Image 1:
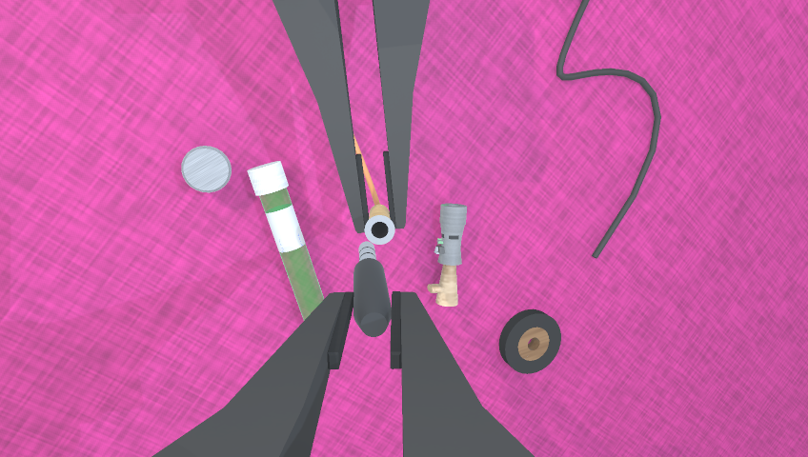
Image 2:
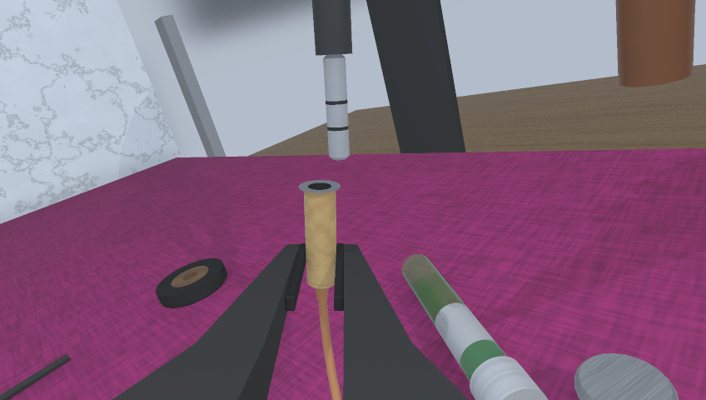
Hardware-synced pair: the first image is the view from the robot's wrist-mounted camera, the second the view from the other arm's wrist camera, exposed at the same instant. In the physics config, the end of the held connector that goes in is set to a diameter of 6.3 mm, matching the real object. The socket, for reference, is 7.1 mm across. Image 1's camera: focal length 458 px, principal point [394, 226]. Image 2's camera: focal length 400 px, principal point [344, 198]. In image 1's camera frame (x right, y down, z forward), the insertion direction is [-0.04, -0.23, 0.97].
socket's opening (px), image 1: [379, 230]
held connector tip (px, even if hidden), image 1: [366, 248]
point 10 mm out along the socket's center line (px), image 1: [379, 236]
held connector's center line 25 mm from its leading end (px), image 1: [368, 268]
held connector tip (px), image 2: [339, 158]
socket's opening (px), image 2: [319, 186]
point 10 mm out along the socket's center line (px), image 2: [319, 153]
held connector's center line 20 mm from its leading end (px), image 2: [335, 91]
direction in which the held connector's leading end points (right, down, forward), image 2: [0.05, 0.94, 0.33]
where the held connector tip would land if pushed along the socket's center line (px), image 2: [339, 181]
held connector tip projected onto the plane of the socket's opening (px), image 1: [367, 243]
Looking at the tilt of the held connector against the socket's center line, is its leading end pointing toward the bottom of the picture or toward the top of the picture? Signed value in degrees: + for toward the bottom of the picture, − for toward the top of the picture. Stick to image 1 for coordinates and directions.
0.0
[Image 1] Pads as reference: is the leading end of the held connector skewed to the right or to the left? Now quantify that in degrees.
left, 5.2°
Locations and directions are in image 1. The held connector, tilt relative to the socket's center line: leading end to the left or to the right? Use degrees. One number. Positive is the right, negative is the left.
-2.7
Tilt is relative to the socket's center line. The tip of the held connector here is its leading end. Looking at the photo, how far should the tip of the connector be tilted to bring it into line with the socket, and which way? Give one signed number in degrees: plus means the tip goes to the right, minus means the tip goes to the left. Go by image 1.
2.7°
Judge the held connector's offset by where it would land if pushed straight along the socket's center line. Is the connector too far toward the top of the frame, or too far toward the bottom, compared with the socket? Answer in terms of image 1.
Too far toward the bottom
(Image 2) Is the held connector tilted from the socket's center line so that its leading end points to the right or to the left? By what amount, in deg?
right, 2.7°
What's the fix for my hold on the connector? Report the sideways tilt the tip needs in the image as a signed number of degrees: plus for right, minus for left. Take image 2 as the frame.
-2.7°
